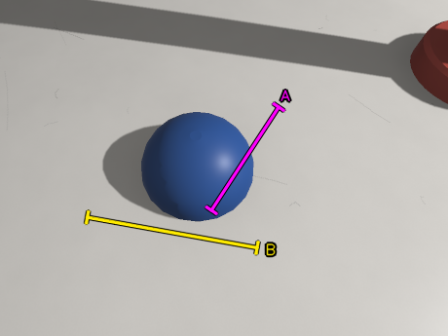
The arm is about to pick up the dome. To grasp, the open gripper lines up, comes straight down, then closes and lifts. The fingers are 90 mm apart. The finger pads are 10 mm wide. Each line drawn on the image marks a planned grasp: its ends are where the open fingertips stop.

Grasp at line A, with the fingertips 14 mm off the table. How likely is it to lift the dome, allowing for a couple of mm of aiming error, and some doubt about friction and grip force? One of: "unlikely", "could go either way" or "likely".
unlikely
